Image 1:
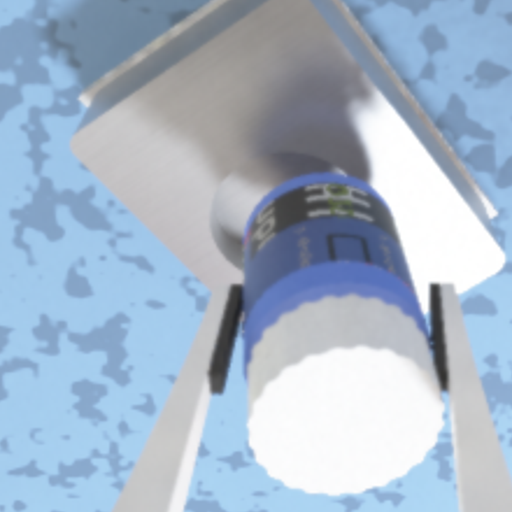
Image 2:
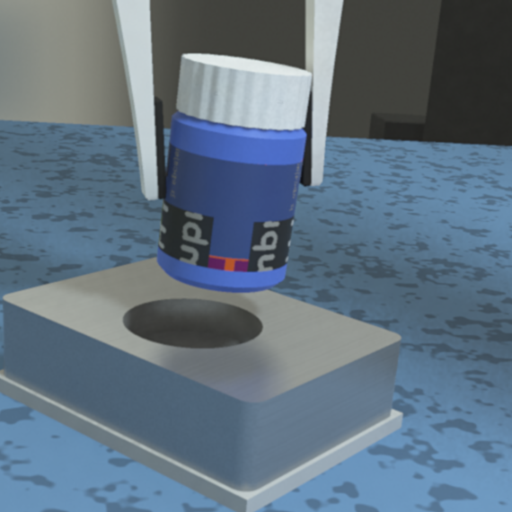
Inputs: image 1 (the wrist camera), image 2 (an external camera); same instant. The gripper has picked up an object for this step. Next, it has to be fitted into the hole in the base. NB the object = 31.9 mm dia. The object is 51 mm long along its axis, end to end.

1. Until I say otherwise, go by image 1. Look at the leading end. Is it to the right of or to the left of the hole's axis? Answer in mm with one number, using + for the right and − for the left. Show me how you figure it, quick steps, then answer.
Leading end at [320, 234], hole at [288, 220]
Gap along the axis ≈ 11.0 mm
Pushed straight in, it lands at [319, 205]
Its miss has a component of 31.6 px to the right
Scale that way ≈ 4.53 px/mm
Offset = 31.6 / 4.53 = 7.0 mm
Answer: 7.0
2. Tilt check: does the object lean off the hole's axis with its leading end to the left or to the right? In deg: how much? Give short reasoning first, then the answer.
Leading end at [320, 234]
50 mm back along its center line: [347, 419]
If it were straight, that would be at [327, 421]
The difference has a component of 19.9 px to the right
At about 6.49 px/mm, that's 19.9 / 6.49 = 3.1 mm
Its back end leans asin(3.1 / 50) = 4° that way, so its leading end points to the left
Answer: 4° left
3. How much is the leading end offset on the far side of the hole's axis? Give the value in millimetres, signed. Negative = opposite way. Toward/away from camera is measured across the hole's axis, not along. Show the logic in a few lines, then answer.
Image 1: leading end at [320, 234], hole at [288, 220]
Image 2: leading end at [220, 274], hole at [193, 321]
Let g be the gap along the axis, d the offset away from image 1's camera, and s the offset to the right in image 1
s ≈ 7.0 mm
In image 1 it looks 2.8 mm out along the axis: 0.56 g + 0.83 d - 0.03 s = 2.8
In image 2 it looks 12.2 mm out along the axis: 0.94 g - 0.35 d + 0.08 s = 12.2
Solving: g = 11.0 mm, d = -3.8 mm
Answer: -3.8
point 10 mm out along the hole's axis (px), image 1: [287, 247]
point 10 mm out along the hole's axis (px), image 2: [195, 283]
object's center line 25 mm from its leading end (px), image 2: [233, 175]
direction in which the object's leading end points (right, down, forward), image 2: [-0.14, 0.93, 0.33]
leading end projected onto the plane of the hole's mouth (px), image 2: [217, 315]
